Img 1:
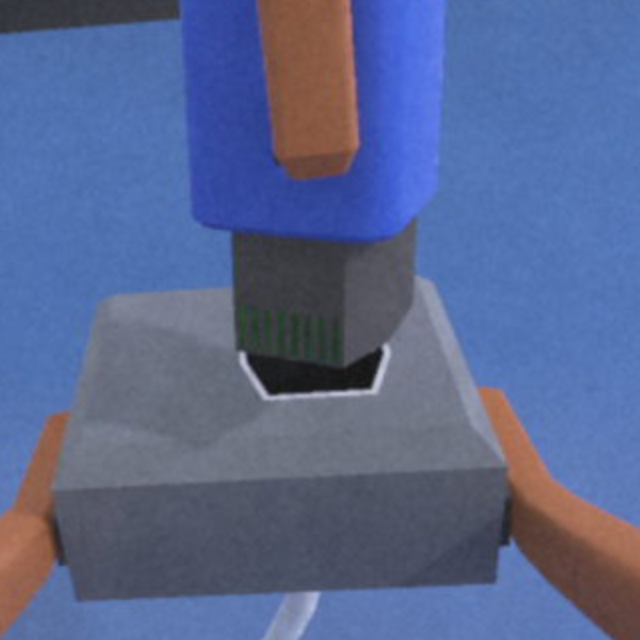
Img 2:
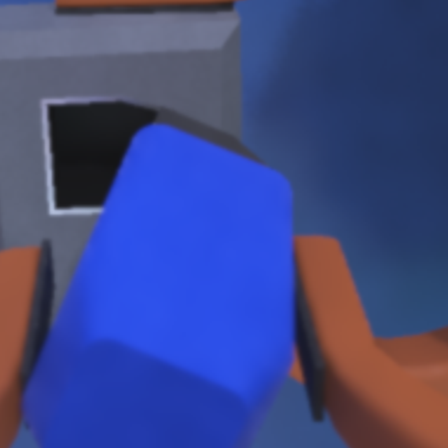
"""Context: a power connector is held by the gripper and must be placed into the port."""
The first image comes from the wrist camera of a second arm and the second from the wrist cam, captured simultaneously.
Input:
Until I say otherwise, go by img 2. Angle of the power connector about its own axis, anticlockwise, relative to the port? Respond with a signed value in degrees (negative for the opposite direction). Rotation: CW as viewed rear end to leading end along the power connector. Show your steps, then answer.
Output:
Across its leading end, its midline runs from (139, 156) to (257, 205)
Matched to the port, that would run from (135, 180) to (262, 181)
So it's rolled about 24° clockwise
So: -24

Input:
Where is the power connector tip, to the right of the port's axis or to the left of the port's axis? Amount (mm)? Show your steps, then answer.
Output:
Leading end at (198, 181), port at (111, 155)
Gap along the axis ≈ 8.3 mm
Pushed straight in, it lands at (192, 153)
Its miss has a component of 81.2 px to the right
Scale that way ≈ 8.81 px/mm
Offset = 81.2 / 8.81 = 9.2 mm
So: right, 9.2 mm

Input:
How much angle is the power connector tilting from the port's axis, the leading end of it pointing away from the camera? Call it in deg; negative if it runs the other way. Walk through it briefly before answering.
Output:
Leading end at (198, 181)
30 mm back along its center line: (168, 312)
If it were straight, that would be at (225, 324)
The difference has a component of 14.7 px nearer to the camera
At about 11.05 px/mm, that's 14.7 / 11.05 = 1.3 mm
Its rear end leans asin(1.3 / 30) = 2° that way, so its leading end points further from the camera
So: 2

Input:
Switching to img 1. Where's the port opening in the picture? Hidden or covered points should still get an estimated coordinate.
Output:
(313, 349)

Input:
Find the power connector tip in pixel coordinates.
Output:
(317, 327)

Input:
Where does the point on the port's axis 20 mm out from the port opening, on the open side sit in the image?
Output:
(306, 152)

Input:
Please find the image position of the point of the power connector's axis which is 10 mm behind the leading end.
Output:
(317, 209)

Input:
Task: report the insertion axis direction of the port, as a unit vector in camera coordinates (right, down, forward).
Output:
[0.09, 0.86, 0.49]

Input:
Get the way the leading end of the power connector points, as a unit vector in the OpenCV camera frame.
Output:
[0.05, 0.93, 0.36]

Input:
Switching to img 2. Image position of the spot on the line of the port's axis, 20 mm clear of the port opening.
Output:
(110, 229)

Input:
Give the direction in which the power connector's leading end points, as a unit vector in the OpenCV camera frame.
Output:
[0.19, -0.31, 0.93]

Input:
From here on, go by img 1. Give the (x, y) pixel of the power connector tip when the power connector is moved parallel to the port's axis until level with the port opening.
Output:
(320, 409)

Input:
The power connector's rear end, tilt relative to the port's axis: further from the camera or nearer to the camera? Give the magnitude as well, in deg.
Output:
further, 9°

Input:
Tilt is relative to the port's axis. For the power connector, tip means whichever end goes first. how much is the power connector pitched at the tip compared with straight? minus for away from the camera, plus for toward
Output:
+9°
